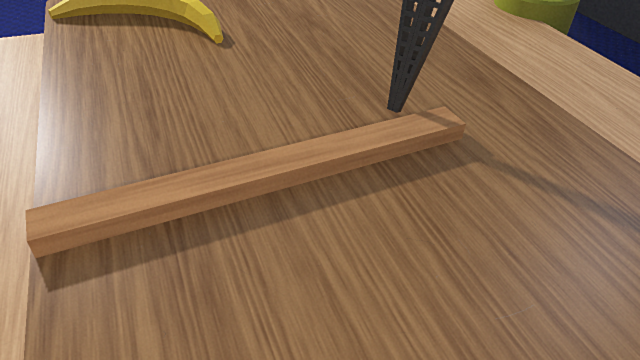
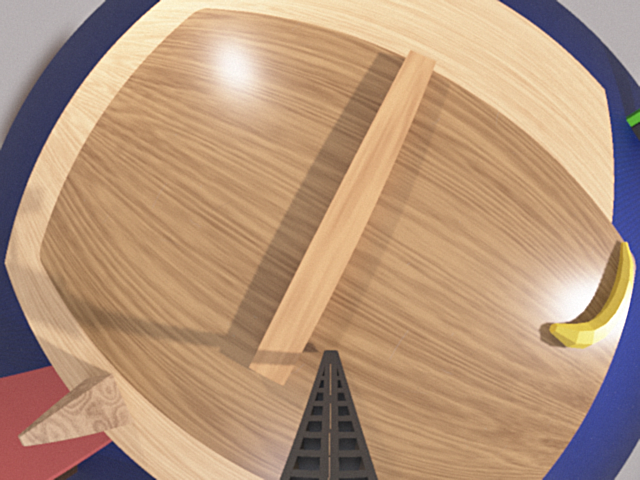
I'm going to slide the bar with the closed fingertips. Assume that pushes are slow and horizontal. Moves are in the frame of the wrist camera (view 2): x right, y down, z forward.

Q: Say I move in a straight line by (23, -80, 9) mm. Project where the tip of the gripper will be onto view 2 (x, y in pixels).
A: (366, 228)

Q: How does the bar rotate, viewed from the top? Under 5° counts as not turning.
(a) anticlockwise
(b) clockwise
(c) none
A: c
